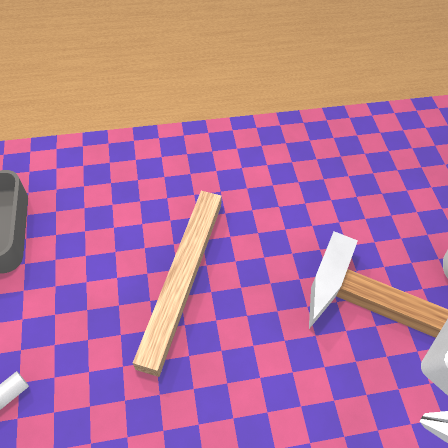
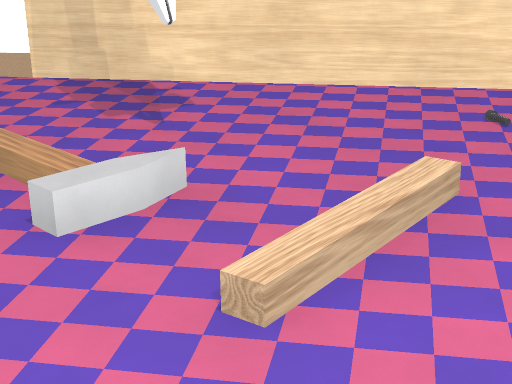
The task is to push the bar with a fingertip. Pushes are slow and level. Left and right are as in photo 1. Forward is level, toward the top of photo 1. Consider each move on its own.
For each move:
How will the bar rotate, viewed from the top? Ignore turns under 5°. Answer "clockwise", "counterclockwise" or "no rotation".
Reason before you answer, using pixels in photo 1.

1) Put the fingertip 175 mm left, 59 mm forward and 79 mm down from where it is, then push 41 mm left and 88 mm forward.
Center of mass: (182, 275)
Path: (188, 369) to (151, 282)
Looking along the push, its line passes 31 mm left of the center of mass.
Pushing on the left turns it clockwise.
Answer: clockwise

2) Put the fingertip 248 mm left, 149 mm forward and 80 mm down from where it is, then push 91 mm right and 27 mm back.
Center of mass: (182, 275)
Path: (120, 280) to (209, 305)
Looking along the push, its line passes 24 mm right of the center of mass.
Pushing on the right turns it counterclockwise.
Answer: counterclockwise

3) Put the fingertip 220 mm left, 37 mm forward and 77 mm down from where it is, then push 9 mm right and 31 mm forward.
Center of mass: (182, 275)
Path: (136, 392) to (149, 358)
The line of the push goes through the center of mass.
That leaves almost no lever to turn it.
Answer: no rotation

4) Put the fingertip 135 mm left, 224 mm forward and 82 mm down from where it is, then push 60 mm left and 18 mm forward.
Center of mass: (182, 275)
Path: (230, 222) to (177, 208)
Looking along the push, its line passes 79 mm right of the center of mass.
Pushing on the right turns it counterclockwise.
Answer: counterclockwise

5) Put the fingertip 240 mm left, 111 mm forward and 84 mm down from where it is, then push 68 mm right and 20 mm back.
Center of mass: (182, 275)
Path: (124, 317) to (192, 337)
Looking along the push, its line passes 58 mm right of the center of mass.
Pushing on the right turns it counterclockwise.
Answer: counterclockwise
